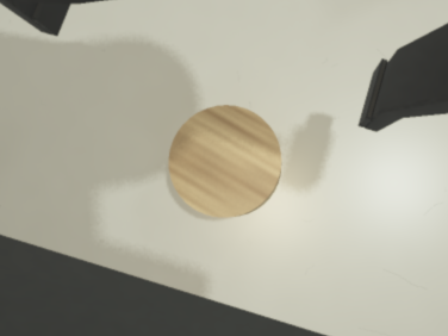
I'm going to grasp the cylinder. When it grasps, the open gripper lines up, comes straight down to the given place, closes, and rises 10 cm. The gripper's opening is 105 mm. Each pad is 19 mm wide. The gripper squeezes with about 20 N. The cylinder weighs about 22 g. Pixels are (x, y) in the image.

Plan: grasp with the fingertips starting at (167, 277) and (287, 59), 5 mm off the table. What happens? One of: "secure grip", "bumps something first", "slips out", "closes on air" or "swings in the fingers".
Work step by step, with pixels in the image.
Way in: clear.
The fingers overlap it by 21 mm from their tips.
Width at the pads: 42 mm
Once gripped, the pads press on it head-on.
Weight: about 22 g
Center of mass: (228, 163), 1 mm horizontally from the middle of where it's gripped
The pads can hold that.
Answer: secure grip
